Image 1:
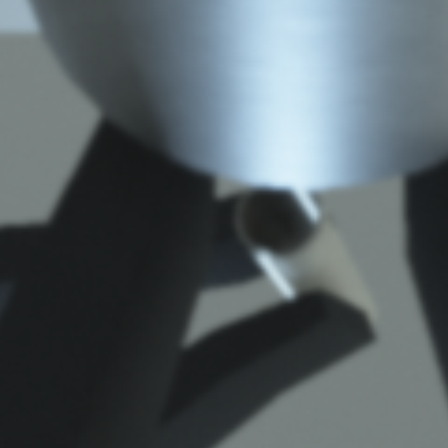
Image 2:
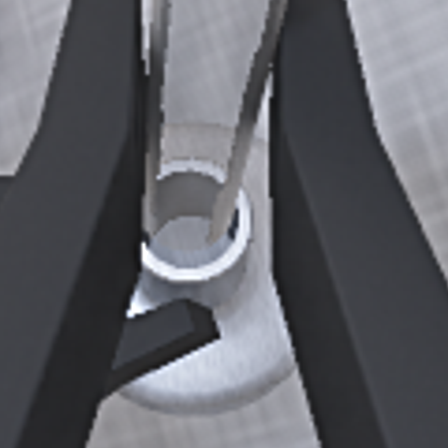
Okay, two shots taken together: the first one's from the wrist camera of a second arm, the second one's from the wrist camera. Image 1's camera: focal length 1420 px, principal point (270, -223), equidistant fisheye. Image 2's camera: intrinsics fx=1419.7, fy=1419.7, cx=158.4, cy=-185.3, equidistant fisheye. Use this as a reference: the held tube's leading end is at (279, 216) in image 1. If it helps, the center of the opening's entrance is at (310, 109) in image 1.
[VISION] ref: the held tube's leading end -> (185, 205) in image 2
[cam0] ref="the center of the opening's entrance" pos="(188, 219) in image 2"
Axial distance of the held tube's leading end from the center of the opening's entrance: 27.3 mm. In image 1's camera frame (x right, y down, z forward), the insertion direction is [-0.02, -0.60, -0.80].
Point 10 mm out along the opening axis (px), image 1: (310, 149)
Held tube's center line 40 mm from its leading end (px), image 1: (322, 280)
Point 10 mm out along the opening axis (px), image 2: (187, 203)
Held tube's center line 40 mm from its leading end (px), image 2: (214, 24)
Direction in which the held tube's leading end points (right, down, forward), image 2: [-0.04, 0.58, 0.81]
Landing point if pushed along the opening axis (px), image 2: (189, 248)
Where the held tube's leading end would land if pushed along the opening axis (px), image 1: (273, 118)
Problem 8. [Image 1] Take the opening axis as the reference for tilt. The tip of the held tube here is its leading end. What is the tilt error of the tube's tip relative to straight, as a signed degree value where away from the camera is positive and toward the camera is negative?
-6.3°
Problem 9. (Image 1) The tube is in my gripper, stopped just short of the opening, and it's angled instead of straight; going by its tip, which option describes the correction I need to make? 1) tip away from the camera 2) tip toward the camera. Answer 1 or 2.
1
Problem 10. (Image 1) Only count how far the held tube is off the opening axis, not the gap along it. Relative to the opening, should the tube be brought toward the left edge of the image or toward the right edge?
It should be brought toward the right edge.
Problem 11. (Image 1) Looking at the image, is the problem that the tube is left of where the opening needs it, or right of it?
It's left of it.
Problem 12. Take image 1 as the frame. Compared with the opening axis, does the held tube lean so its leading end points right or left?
Left
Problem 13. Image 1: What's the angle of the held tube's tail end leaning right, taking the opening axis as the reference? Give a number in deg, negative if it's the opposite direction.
7.5
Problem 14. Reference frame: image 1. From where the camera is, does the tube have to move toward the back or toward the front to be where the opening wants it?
back
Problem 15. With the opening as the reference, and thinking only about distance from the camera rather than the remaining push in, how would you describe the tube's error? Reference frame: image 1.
Closer to the camera than the target
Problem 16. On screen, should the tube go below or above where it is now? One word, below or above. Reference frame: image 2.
above
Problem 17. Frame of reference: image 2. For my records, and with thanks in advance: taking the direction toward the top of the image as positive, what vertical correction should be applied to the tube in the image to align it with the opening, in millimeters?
+4 mm
